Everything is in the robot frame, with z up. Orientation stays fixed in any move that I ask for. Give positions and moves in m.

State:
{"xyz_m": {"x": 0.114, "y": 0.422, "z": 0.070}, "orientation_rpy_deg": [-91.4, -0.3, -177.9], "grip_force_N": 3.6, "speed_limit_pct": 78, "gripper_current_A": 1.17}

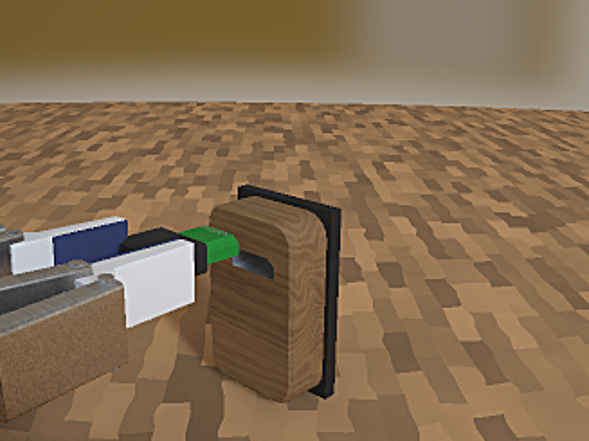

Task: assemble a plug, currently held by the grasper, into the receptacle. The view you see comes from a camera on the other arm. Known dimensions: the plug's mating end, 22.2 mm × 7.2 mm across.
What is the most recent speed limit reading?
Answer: 78%
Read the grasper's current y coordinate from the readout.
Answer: 0.422
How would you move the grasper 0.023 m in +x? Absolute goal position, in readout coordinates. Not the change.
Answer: {"x": 0.137, "y": 0.422, "z": 0.070}
